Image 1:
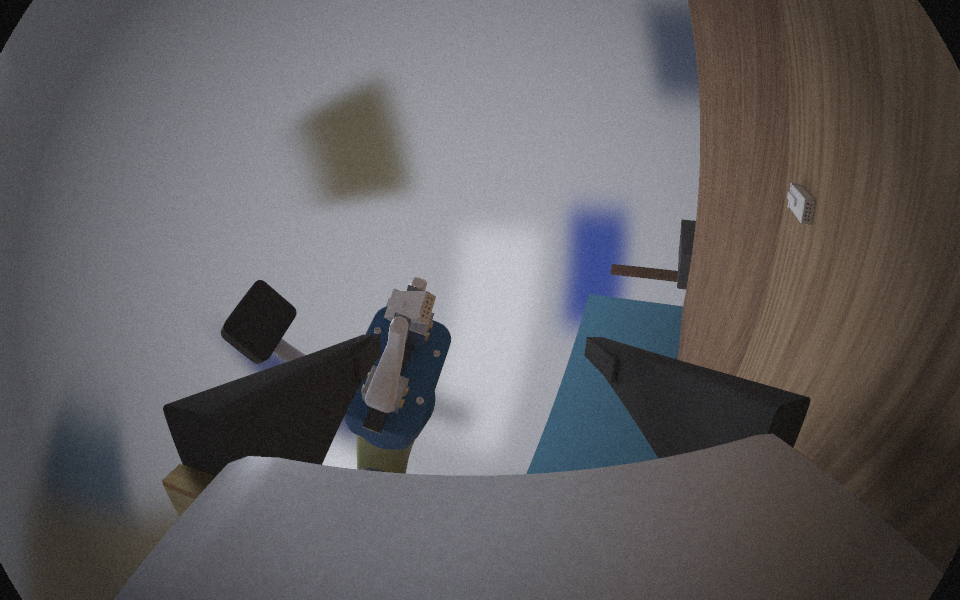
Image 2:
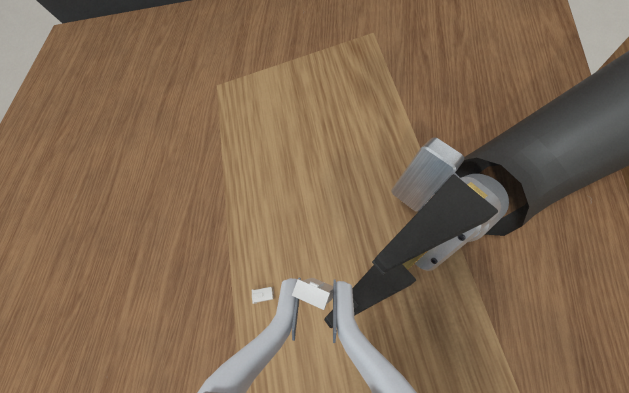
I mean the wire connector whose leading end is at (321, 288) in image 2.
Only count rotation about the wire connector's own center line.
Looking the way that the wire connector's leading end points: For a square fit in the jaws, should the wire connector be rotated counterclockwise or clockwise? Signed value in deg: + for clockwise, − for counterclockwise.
-18

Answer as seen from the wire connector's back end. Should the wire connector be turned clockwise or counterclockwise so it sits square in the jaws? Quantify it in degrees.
counterclockwise, 18°
